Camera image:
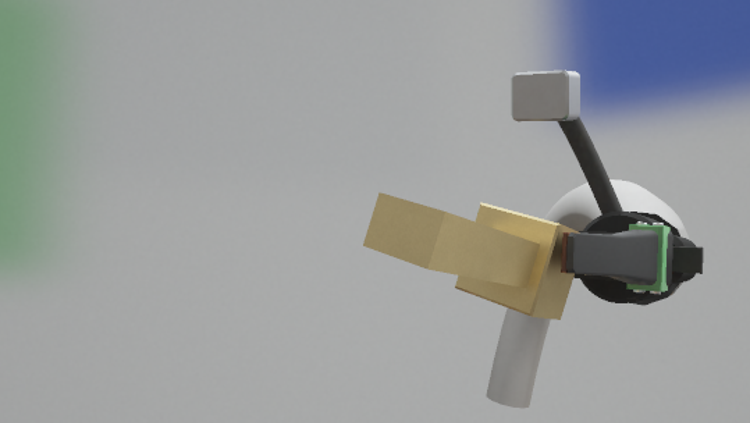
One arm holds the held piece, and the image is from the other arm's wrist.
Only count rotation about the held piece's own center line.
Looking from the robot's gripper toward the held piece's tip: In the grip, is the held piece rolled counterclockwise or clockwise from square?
Counterclockwise

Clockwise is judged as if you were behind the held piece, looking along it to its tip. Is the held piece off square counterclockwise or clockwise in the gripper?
Counterclockwise

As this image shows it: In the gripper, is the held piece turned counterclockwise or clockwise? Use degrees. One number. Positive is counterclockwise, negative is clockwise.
-13
